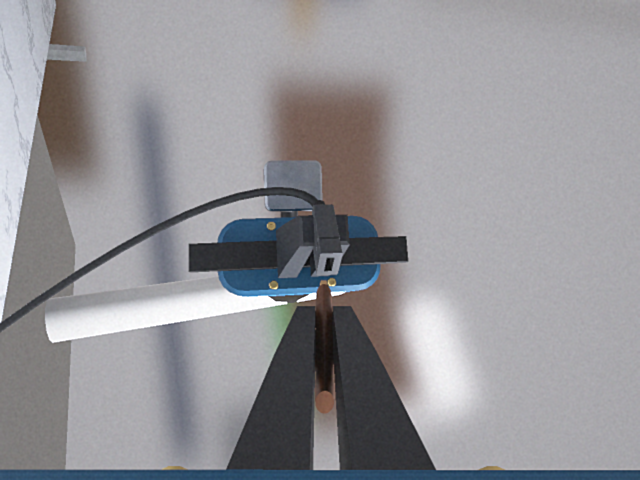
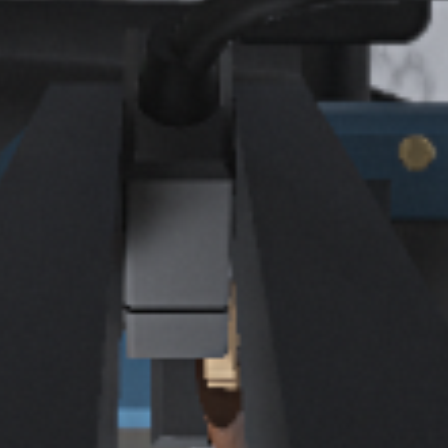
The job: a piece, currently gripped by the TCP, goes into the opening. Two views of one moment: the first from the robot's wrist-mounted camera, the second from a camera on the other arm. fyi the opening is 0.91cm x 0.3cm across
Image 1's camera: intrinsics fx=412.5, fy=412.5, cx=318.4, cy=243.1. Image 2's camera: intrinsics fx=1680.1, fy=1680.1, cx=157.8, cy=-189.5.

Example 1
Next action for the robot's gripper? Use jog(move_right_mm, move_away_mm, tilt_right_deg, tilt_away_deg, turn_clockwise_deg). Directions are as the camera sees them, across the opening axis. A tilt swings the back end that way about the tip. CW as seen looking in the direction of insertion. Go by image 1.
jog(3.1, 5.1, 6, 8, 5)
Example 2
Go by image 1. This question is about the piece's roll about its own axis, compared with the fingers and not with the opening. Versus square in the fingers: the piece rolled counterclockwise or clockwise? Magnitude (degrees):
0°
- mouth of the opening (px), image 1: (329, 264)
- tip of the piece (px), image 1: (323, 286)
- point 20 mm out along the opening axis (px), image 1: (337, 313)
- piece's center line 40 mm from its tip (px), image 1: (324, 402)
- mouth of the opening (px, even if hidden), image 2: (176, 282)
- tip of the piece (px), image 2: (219, 315)
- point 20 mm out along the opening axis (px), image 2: (174, 409)
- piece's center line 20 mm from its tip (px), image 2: (241, 408)
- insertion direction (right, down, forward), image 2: [0.00, -0.76, -0.65]
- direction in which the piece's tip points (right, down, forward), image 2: [-0.13, -0.67, -0.73]
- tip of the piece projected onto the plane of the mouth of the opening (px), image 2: (223, 237)
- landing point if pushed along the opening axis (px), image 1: (319, 258)
